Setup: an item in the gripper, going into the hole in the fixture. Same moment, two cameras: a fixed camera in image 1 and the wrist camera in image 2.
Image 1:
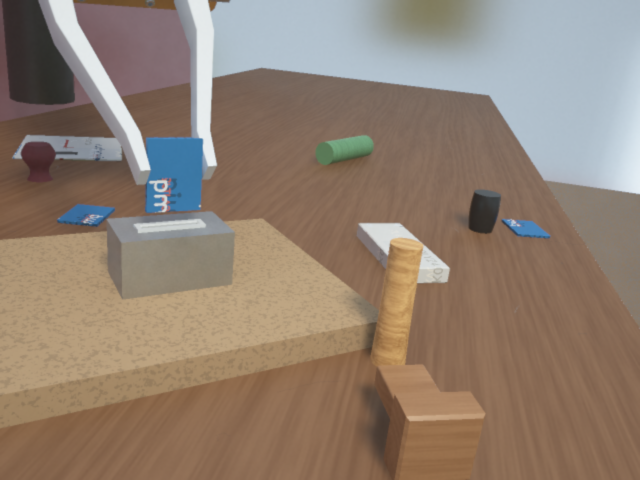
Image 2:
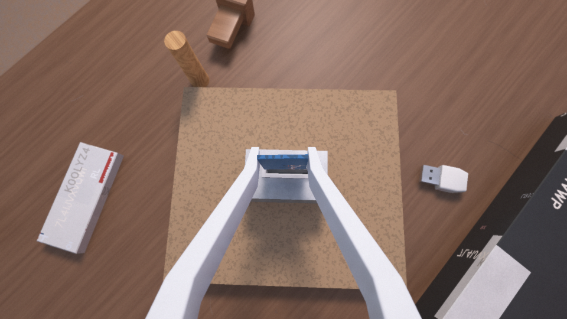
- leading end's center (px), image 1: (173, 210)
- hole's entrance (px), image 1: (170, 224)
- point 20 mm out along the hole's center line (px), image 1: (170, 180)
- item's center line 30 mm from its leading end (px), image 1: (175, 142)
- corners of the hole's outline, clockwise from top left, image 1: (140, 225), (196, 221), (198, 223), (142, 227)
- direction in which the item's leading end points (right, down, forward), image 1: [-0.10, 0.94, 0.31]
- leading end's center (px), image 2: (285, 167)
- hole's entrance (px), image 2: (287, 171)
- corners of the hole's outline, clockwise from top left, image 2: (266, 168), (308, 169), (308, 174), (266, 173)
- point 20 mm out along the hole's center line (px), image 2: (286, 164)
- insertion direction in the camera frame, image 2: [0.02, 0.21, 0.98]
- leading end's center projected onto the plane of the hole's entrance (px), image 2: (285, 169)
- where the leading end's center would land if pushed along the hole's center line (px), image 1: (173, 224)
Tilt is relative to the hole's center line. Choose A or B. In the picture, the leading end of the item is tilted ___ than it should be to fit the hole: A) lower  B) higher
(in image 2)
B
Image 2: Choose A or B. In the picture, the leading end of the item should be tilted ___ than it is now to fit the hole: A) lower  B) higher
A
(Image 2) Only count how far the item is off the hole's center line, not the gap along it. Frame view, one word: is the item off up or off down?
up
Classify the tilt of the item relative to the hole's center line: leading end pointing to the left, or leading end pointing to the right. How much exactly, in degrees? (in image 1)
left, 1°
